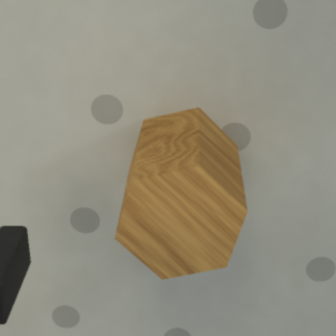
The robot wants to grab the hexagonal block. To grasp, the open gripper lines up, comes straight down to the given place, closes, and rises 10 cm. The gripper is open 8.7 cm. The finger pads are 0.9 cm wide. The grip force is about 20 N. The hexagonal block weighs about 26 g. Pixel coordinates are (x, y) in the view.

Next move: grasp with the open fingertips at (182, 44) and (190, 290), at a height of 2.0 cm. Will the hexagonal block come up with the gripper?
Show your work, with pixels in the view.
Way in: clear.
The fingers overlap it by 2.4 cm from their tips.
Width at the pads: 3.5 cm
Once gripped, the pads press on it about 5° from head-on.
Weight: about 26 g
Center of mass: (181, 187), 0.2 cm horizontally from the middle of where it's gripped
The pads can hold that.
Answer: Yes
